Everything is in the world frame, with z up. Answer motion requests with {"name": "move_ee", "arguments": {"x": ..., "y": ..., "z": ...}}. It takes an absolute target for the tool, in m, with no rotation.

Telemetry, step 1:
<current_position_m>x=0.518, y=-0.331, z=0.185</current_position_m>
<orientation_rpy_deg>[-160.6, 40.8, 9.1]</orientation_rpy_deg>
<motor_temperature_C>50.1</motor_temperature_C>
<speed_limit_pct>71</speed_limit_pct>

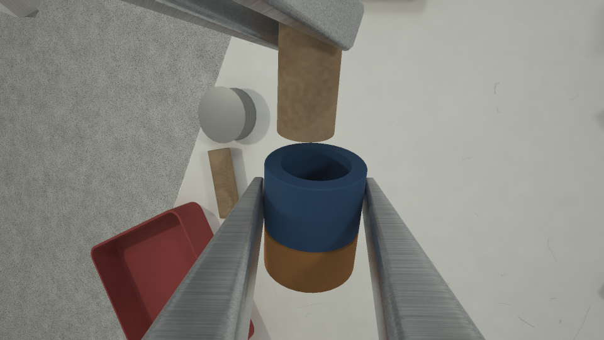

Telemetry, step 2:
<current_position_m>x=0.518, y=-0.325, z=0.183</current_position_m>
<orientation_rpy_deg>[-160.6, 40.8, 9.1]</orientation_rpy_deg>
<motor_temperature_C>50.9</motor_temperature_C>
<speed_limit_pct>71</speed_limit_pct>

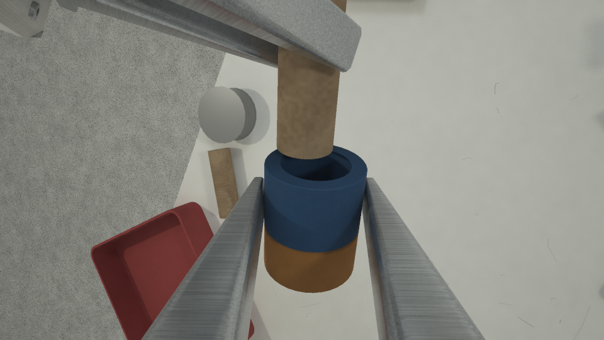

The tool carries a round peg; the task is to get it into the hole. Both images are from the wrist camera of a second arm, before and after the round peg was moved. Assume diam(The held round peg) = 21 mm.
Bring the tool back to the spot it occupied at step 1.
{"name": "move_ee", "arguments": {"x": 0.518, "y": -0.331, "z": 0.185}}
